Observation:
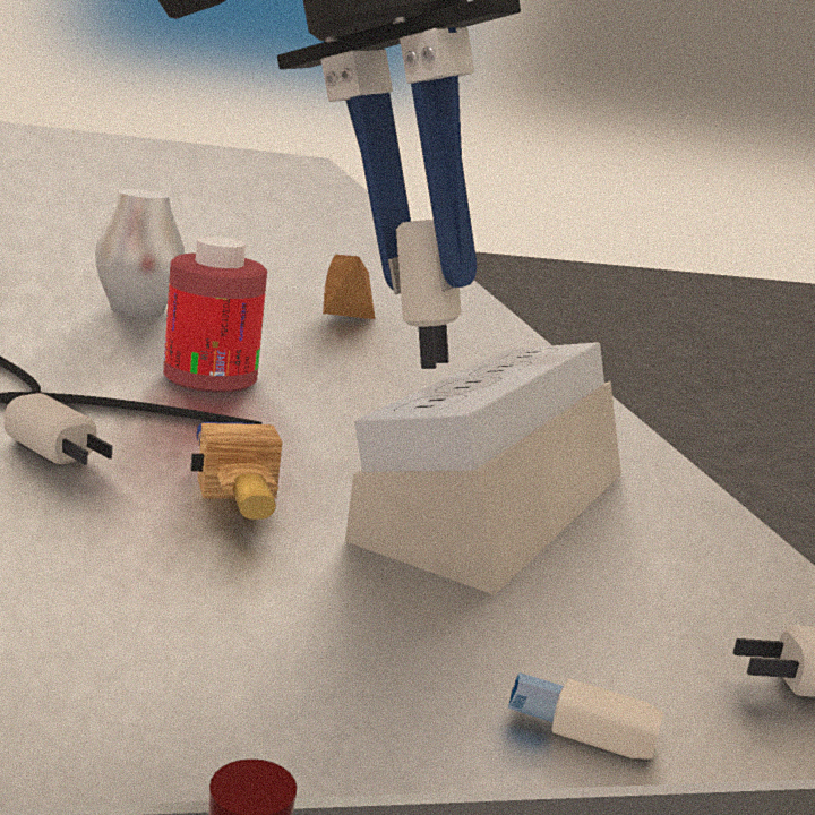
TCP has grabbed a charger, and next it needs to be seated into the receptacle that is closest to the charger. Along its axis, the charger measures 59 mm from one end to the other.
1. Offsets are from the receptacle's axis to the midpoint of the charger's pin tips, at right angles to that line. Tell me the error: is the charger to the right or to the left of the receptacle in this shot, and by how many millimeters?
To the right, 4.0 millimeters
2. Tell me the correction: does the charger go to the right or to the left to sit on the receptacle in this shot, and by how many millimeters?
To the left, 4.0 millimeters
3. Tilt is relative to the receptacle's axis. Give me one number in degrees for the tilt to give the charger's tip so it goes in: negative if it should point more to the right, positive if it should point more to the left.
-4°
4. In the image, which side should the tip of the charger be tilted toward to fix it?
Right
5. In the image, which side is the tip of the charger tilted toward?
Left
